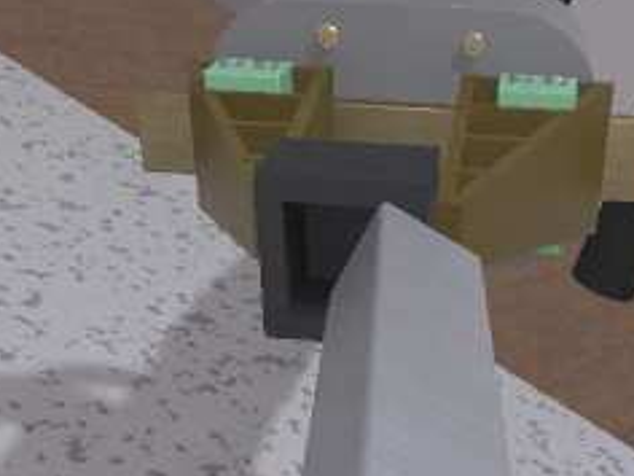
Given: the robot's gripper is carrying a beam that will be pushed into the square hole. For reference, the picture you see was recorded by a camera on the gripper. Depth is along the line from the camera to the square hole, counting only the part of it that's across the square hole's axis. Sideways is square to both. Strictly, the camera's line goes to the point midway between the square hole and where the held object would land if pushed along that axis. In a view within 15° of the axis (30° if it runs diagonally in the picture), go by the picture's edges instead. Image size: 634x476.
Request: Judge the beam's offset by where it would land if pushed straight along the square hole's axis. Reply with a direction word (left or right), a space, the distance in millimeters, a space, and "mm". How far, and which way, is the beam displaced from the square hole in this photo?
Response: right 11 mm
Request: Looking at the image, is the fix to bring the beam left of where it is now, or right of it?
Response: The fix is to bring it left.
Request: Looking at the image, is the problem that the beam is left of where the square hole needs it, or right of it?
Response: It's right of it.
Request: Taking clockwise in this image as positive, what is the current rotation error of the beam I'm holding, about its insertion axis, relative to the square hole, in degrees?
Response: +29°
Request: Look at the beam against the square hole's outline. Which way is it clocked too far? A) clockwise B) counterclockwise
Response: A
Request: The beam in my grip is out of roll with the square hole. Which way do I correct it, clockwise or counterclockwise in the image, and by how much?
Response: Counterclockwise, by 29°.
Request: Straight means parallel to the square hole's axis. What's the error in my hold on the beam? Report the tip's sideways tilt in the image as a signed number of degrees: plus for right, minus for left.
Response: -6°
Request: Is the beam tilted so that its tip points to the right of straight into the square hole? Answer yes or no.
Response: no
